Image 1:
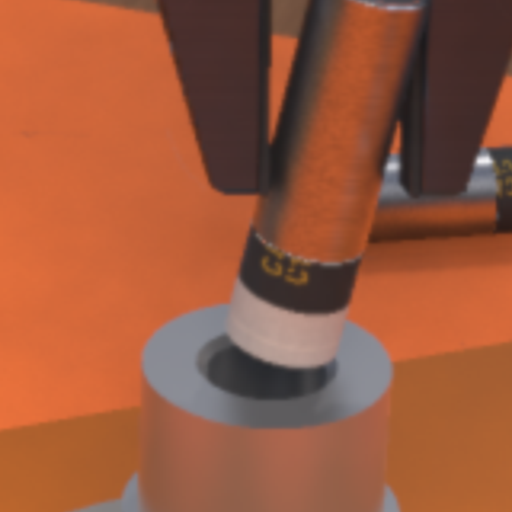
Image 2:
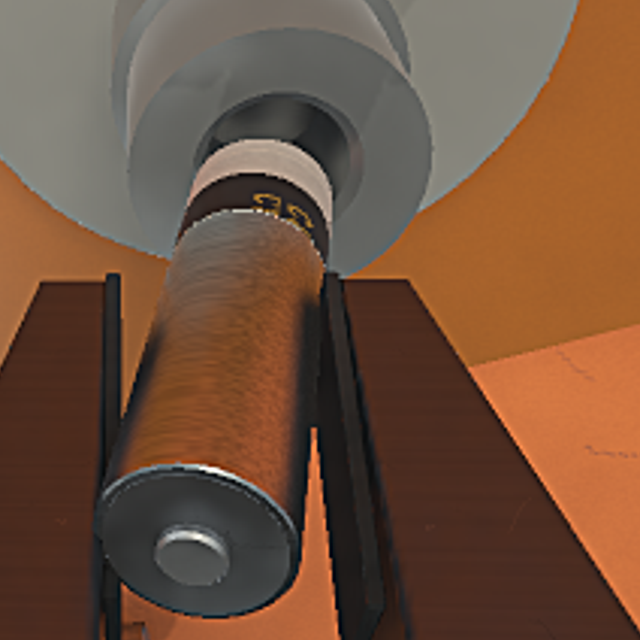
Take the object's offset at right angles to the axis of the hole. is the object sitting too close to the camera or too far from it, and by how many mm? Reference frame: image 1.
too far from the camera, 2.3 mm

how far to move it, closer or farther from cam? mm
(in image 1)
closer, 2.3 mm

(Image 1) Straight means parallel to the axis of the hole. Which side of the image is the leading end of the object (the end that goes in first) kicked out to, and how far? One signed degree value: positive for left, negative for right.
11°

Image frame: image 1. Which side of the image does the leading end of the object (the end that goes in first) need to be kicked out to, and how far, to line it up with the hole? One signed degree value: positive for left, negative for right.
-11°

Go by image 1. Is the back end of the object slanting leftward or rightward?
It slants rightward.

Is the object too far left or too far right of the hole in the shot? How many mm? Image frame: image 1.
Right, 1.6 mm

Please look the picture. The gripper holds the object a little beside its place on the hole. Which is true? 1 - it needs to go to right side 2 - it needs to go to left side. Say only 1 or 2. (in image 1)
2
